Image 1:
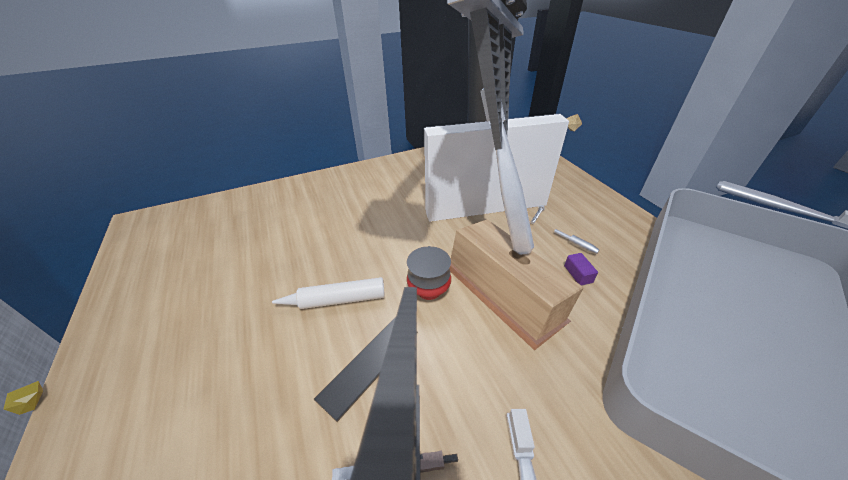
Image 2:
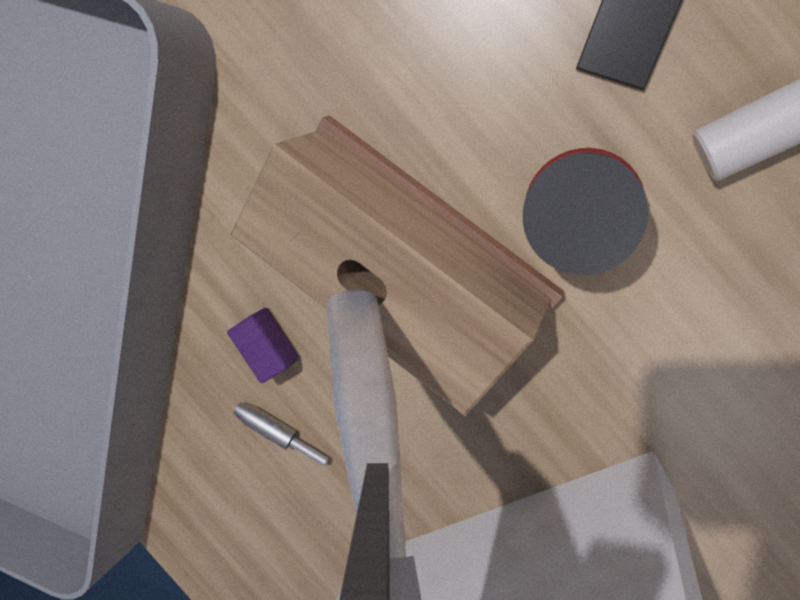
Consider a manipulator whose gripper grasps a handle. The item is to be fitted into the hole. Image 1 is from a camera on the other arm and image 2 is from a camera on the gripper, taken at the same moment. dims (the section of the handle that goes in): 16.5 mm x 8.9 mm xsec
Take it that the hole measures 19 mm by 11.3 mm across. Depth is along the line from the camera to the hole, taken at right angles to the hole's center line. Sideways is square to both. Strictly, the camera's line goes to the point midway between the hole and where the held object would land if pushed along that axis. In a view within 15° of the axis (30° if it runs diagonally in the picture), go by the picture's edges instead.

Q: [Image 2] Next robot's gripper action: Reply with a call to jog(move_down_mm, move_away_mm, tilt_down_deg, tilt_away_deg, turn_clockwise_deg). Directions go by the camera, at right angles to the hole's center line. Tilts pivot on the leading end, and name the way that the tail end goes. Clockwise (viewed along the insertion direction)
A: jog(-1.3, -5.1, -27, 14, 32)
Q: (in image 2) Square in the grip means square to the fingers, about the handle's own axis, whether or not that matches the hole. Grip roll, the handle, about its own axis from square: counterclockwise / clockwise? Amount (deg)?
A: 0°
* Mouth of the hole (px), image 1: (519, 257)
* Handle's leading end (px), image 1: (524, 252)
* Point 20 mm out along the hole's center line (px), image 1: (526, 236)
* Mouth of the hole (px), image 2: (361, 283)
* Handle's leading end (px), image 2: (351, 297)
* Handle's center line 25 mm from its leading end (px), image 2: (357, 343)
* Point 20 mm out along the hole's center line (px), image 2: (334, 306)
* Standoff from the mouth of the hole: 2.5 mm
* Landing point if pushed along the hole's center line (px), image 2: (354, 294)
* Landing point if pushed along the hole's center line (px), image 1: (523, 255)
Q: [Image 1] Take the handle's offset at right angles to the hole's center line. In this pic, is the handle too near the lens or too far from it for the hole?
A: Too far
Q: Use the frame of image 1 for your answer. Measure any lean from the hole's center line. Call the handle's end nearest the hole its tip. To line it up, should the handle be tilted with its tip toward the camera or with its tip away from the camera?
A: Tilt it 10° with its tip away from the camera.
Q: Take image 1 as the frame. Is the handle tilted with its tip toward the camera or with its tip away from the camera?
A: It's tilted 10° with its tip toward the camera.
